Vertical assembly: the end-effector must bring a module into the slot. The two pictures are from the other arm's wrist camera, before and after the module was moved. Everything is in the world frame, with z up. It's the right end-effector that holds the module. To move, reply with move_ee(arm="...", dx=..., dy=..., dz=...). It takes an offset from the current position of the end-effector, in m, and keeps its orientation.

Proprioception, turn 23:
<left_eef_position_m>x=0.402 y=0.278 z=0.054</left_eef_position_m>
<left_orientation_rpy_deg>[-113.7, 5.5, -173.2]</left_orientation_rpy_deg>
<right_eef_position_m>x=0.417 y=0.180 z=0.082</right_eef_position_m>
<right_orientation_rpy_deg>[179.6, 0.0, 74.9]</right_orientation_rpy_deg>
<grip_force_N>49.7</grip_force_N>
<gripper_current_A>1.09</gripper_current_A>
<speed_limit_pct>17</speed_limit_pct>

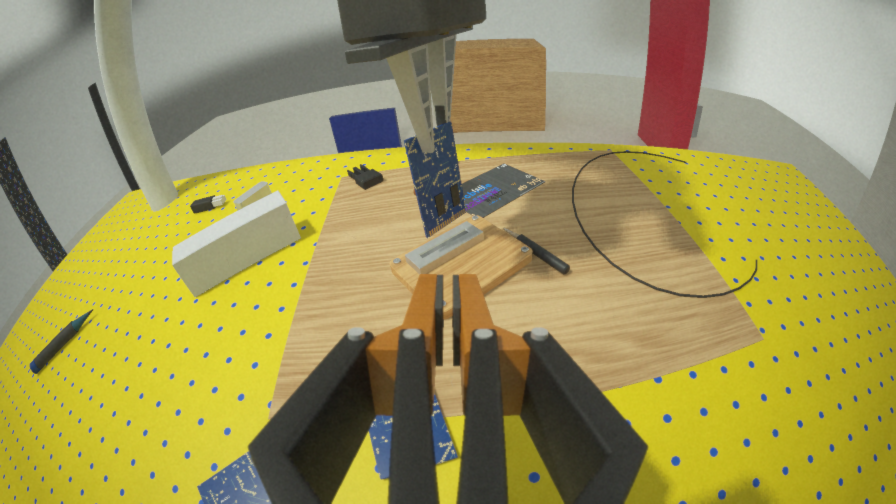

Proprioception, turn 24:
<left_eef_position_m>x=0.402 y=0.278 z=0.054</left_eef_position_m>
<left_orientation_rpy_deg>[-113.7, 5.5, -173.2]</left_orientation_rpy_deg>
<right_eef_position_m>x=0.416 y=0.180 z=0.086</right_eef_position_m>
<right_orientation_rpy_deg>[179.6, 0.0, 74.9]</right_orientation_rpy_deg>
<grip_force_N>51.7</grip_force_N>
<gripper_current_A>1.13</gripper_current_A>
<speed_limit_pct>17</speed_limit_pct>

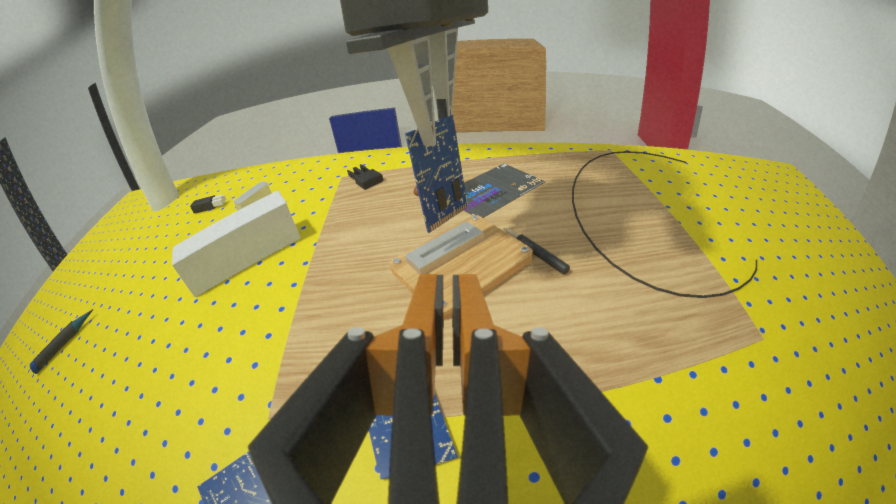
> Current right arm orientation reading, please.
[179.6, 0.0, 74.9]
